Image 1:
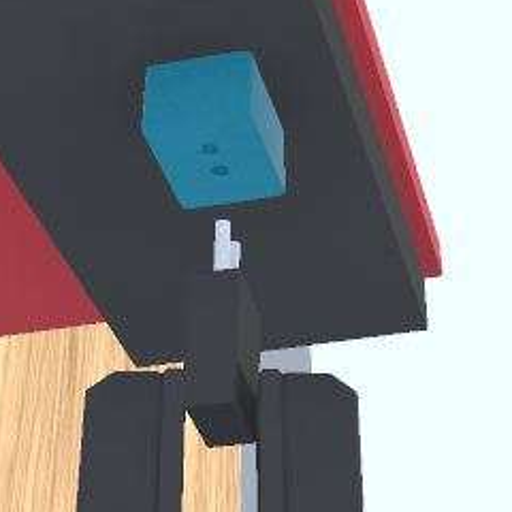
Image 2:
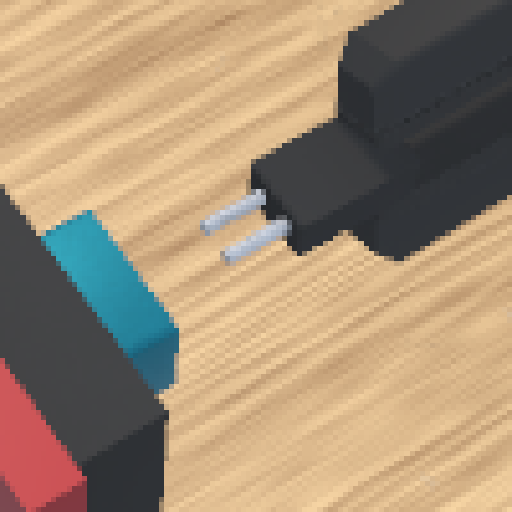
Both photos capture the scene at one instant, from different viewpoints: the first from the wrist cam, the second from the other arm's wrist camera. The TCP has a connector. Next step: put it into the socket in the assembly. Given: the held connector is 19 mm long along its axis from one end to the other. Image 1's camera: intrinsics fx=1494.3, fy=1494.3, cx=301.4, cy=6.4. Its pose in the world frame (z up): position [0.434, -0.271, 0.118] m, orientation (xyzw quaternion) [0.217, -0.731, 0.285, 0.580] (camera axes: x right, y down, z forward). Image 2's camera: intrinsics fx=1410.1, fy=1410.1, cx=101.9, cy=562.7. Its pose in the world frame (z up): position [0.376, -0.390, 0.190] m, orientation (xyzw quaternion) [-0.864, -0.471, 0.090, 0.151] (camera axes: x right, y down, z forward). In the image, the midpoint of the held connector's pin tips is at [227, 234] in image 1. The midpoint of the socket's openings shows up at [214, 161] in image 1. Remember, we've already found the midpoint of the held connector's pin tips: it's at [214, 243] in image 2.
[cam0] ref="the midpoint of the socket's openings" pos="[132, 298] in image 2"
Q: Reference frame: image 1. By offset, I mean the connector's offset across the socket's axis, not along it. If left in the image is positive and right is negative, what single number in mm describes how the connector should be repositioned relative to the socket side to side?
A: +1 mm
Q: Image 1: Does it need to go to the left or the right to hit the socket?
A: left
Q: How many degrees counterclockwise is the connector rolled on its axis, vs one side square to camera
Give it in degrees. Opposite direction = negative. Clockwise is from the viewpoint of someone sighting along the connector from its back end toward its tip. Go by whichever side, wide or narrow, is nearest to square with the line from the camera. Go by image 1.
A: 15
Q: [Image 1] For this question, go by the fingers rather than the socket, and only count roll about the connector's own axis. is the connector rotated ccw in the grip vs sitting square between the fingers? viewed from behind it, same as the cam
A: yes
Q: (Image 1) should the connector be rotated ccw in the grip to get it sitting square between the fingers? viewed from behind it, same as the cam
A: no
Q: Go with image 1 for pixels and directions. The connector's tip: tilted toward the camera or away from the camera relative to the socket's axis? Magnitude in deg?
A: 0°
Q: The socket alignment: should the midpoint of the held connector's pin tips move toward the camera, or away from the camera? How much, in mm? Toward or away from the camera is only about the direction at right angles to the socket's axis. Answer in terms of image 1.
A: 0 mm
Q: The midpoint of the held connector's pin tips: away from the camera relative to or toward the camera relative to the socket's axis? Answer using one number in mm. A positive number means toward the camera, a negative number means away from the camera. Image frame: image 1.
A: 0
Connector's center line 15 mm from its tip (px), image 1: [222, 383]
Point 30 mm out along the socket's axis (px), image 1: [205, 460]
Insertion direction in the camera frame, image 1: [-0.01, -0.74, 0.67]
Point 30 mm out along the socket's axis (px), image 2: [412, 138]
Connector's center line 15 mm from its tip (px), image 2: [356, 165]
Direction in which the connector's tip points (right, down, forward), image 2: [-0.85, 0.50, -0.18]
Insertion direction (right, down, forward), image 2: [-0.84, 0.51, -0.18]
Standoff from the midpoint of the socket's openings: 8 mm
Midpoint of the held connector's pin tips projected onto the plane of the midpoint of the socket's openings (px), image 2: [132, 289]
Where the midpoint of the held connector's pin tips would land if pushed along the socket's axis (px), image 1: [229, 159]
